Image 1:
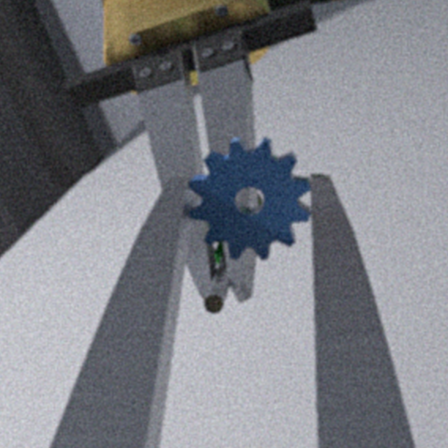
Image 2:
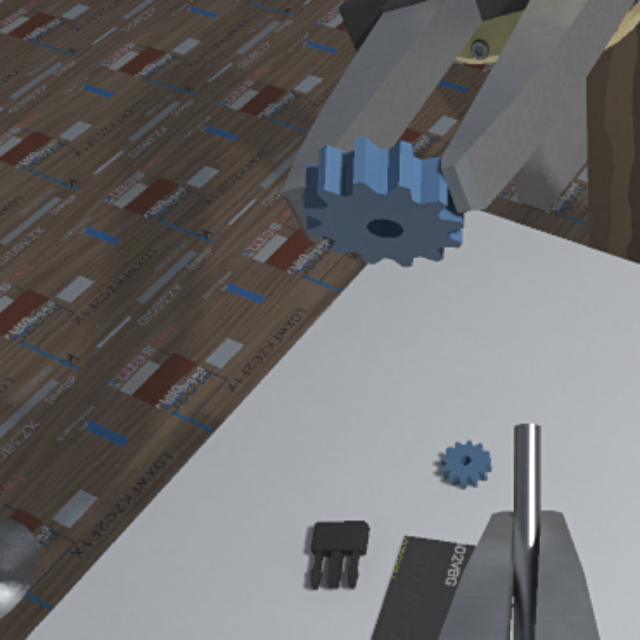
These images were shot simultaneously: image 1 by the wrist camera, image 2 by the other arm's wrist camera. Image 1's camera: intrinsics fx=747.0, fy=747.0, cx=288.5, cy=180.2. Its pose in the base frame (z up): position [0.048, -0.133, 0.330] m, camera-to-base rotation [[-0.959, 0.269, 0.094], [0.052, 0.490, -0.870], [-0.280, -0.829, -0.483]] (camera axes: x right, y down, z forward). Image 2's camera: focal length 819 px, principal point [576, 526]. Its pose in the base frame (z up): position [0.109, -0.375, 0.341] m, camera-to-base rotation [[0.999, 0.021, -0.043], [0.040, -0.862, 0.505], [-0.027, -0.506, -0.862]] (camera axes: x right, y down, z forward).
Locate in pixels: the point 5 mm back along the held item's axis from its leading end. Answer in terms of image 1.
[250, 199]

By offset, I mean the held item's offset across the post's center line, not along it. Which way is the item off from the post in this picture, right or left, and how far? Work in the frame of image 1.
Right, 11.4 mm

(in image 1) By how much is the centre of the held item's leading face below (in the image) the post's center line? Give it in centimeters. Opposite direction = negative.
-3.24

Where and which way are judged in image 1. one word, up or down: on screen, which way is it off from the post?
up

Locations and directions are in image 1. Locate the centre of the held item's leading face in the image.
[251, 194]

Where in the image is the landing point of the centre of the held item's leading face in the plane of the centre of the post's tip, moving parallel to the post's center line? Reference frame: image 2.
[380, 377]

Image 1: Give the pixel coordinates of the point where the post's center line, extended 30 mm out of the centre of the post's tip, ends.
[197, 350]

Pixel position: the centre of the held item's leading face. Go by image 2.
[385, 228]

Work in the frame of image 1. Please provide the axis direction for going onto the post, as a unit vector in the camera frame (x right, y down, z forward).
[0.01, -0.16, 0.99]

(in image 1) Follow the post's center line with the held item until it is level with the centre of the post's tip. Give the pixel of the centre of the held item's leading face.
[258, 176]

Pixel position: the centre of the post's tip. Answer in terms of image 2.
[527, 427]

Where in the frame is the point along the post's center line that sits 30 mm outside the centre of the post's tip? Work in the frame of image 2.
[527, 277]

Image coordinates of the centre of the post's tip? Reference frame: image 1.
[213, 304]

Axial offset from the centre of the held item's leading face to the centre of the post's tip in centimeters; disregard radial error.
2.48 cm
